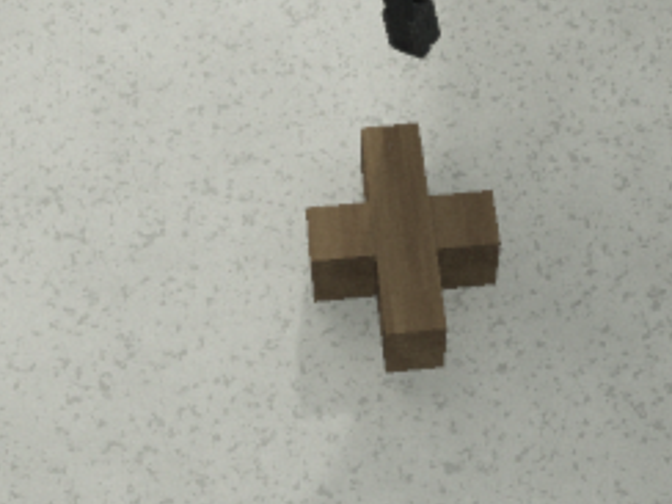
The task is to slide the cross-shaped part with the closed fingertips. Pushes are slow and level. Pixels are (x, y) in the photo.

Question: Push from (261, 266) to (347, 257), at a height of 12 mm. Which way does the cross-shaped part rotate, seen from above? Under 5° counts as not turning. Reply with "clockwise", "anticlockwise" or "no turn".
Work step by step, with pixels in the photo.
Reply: In the photo, it goes mostly right.
The center of mass is at (402, 246). Projected to the push's height, it's at (402, 252).
The push's line passes through the center of mass.
Pushing right, through the center of mass, slides it with almost no turn.
Answer: no turn
